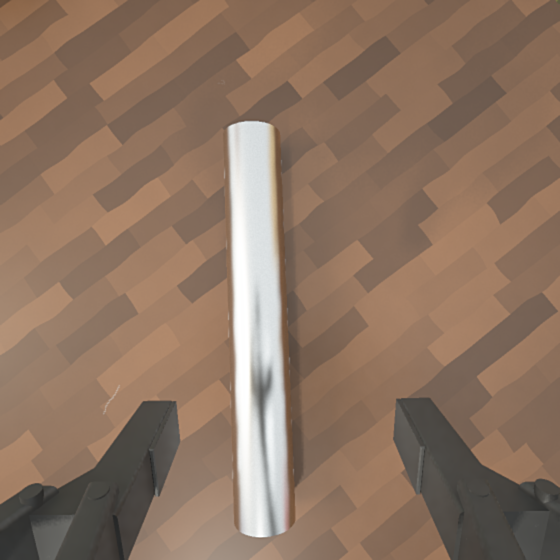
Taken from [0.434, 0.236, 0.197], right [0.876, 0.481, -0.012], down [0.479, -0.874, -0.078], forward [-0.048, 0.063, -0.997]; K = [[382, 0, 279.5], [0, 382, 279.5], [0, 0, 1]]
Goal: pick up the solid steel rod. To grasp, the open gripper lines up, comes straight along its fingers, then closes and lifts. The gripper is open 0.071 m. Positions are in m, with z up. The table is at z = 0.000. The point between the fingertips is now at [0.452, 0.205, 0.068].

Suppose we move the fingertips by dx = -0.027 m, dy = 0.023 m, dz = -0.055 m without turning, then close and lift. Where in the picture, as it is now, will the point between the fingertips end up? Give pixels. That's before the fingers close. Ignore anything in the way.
[258, 316]

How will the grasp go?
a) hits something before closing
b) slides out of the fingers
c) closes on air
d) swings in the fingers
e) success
e
